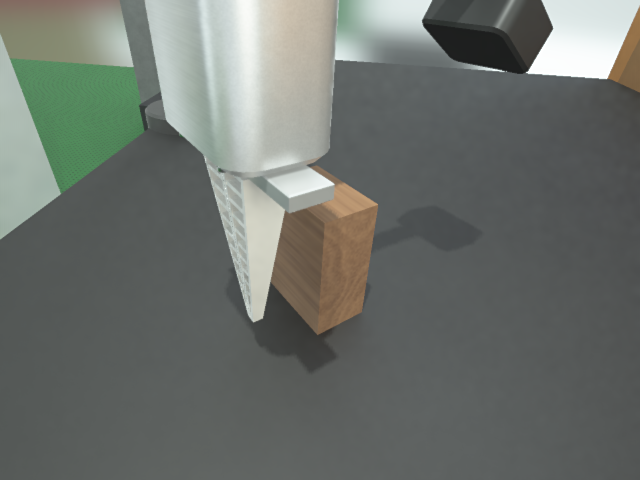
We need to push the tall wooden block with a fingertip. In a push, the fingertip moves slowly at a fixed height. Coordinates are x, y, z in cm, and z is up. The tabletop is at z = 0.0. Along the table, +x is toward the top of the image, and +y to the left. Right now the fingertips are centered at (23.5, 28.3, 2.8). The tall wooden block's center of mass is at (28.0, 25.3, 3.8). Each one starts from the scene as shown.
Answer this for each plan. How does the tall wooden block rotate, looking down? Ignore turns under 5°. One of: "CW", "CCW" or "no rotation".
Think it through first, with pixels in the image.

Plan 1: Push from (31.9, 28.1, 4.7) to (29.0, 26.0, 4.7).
Center of mass: (317, 248)
Path: (274, 198) to (306, 224)
The line of the push goes through the center of mass.
That leaves almost no lever to turn it.
Answer: no rotation

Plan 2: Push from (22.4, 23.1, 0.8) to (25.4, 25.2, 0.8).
Center of mass: (317, 248)
Path: (357, 362) to (316, 318)
Looking along the push, its line passes 1.4 cm left of the center of mass.
Pushing on the left turns it clockwise.
Answer: CW
